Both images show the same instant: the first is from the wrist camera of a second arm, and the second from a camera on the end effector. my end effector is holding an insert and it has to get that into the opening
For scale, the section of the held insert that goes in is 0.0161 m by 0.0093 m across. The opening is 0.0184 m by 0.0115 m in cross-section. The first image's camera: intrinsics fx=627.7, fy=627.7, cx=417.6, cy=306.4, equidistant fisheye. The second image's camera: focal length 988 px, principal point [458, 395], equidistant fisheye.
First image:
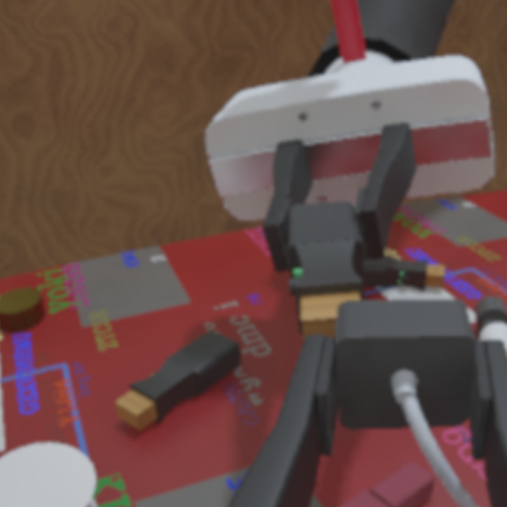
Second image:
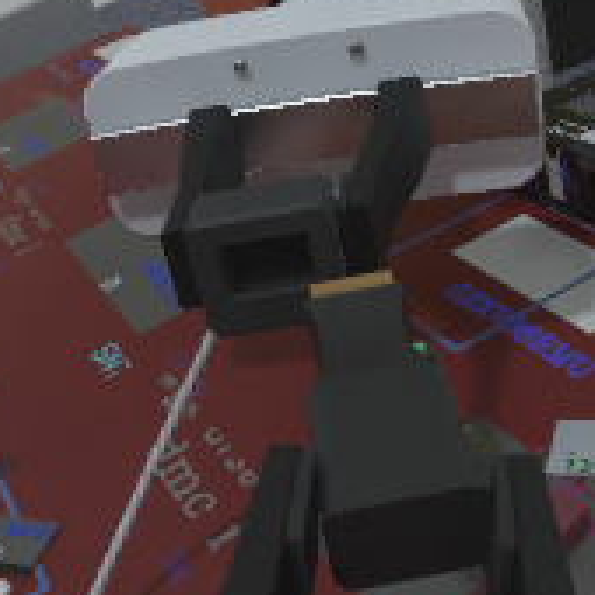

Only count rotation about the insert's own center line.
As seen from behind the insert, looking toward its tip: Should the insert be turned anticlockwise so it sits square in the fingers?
no

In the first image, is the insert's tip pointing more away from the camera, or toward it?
toward

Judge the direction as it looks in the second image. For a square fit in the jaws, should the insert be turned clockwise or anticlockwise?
clockwise

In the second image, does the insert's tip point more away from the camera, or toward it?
away

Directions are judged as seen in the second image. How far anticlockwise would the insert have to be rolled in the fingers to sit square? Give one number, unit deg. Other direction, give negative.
-8.7
